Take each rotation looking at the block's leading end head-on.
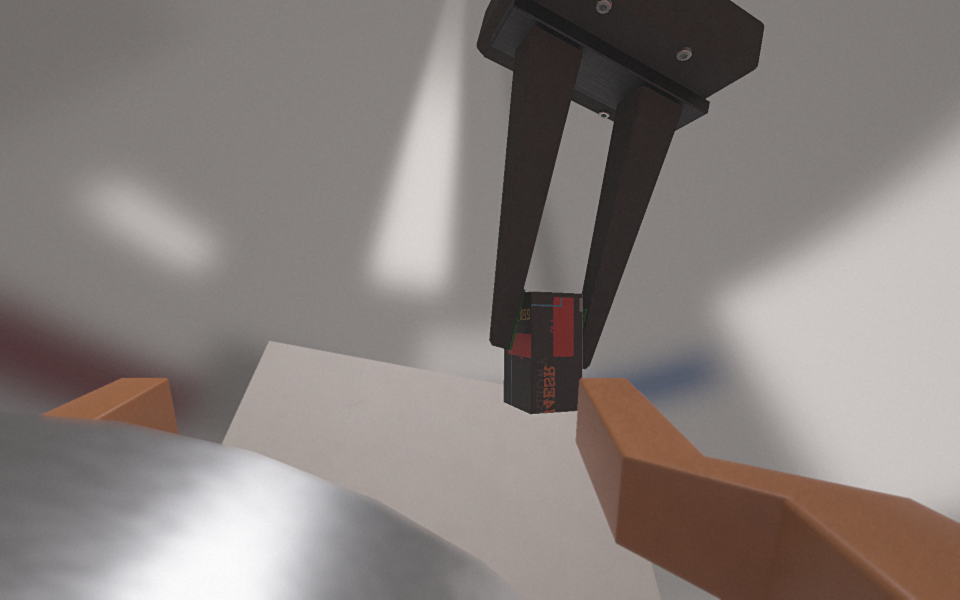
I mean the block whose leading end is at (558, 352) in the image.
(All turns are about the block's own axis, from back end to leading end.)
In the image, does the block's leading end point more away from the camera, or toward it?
Toward

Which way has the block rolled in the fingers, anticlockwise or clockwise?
Anticlockwise

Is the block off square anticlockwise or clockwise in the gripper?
Anticlockwise
